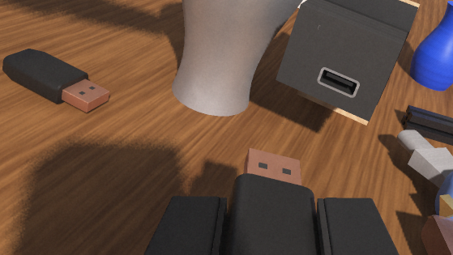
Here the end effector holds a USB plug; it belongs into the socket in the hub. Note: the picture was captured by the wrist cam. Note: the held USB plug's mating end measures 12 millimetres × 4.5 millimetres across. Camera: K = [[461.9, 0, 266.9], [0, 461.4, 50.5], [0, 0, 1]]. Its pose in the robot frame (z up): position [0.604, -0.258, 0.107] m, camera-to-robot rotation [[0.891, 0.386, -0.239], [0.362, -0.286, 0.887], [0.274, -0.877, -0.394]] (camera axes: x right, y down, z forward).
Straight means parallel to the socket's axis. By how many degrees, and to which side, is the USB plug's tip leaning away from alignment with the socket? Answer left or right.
20 degrees, left
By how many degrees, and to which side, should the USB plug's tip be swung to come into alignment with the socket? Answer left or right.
20 degrees, right
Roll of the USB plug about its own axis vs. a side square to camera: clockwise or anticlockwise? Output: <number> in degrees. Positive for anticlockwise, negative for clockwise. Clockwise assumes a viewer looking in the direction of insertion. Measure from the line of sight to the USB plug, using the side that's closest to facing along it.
-16
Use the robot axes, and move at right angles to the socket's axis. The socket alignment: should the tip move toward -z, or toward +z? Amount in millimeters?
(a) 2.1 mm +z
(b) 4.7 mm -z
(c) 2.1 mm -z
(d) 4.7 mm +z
c
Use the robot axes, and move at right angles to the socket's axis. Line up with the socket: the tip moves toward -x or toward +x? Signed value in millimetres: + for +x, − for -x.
2.4
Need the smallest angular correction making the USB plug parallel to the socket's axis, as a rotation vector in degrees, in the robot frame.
[2, 0, -21]
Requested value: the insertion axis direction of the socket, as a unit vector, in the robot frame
[0.00, 1.00, 0.00]
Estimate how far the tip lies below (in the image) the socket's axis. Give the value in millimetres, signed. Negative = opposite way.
-2.7
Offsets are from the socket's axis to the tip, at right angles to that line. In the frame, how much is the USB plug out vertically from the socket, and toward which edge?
2.7 mm, toward the top edge
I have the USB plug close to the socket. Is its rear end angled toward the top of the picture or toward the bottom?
Bottom
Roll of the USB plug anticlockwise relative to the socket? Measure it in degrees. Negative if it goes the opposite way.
1
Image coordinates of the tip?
(272, 161)
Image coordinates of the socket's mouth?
(338, 82)
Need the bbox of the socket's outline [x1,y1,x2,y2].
[319, 69, 357, 95]
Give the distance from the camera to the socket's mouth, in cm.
16.1 cm
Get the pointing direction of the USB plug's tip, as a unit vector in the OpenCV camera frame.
[0.01, -0.37, 0.93]
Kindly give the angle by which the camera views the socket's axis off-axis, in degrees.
24 degrees
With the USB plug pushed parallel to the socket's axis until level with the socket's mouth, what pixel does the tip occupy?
(333, 74)
